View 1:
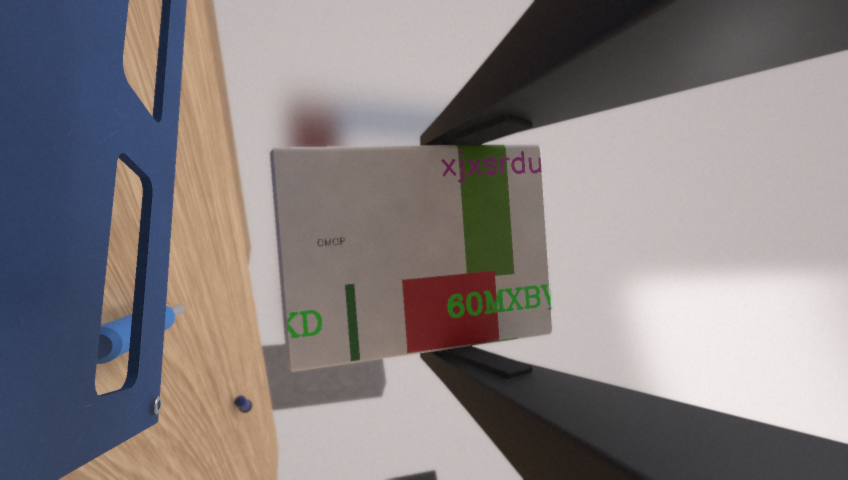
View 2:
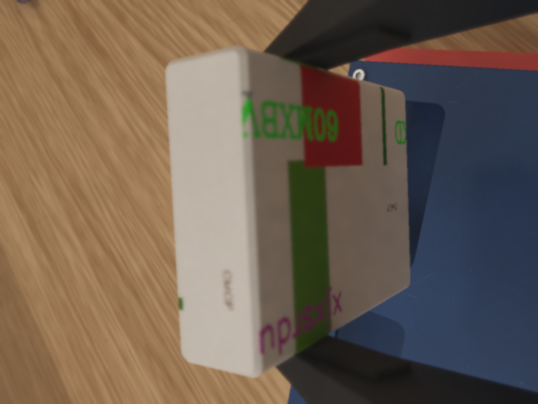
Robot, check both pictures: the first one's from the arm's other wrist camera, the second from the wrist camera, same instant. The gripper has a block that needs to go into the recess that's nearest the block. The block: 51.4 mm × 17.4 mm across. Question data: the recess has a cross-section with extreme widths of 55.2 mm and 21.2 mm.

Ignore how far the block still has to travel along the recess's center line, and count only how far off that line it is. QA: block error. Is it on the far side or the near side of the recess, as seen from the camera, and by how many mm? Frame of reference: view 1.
Near side, 10.1 mm
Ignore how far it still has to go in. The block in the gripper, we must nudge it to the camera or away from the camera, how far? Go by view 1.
Away from the camera, 10.1 mm.
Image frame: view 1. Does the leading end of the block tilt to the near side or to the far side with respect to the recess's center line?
far side
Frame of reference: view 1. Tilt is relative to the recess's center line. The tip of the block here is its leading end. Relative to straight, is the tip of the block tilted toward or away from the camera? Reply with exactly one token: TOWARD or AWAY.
AWAY
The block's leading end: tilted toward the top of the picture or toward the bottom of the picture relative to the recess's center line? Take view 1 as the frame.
down
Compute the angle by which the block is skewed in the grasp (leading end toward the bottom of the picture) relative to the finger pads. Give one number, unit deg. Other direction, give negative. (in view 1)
+4
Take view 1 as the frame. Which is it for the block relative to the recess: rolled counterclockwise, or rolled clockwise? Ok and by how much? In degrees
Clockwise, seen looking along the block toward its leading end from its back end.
counterclockwise, 13°
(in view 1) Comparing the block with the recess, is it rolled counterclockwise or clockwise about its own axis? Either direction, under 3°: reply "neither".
counterclockwise
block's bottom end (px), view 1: (282, 259)
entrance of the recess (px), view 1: (128, 272)
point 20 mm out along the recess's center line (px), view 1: (220, 270)
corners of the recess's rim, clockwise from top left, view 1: (118, 147), (153, 181), (137, 386), (93, 399)
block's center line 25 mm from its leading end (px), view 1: (384, 251)
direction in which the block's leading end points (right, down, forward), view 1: [-0.97, 0.08, -0.24]
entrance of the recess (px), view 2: (399, 184)
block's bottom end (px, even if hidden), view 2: (377, 190)
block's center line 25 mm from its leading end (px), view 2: (333, 197)
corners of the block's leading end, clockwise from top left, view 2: (347, 101), (402, 93), (408, 284), (354, 279)
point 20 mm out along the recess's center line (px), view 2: (371, 182)
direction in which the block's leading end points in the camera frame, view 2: [0.57, -0.08, 0.82]
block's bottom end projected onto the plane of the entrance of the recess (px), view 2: (428, 192)
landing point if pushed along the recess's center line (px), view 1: (107, 262)
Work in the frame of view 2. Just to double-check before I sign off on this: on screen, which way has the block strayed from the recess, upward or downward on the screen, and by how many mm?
Downward, 2.2 mm
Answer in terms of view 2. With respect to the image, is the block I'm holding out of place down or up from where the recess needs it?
down
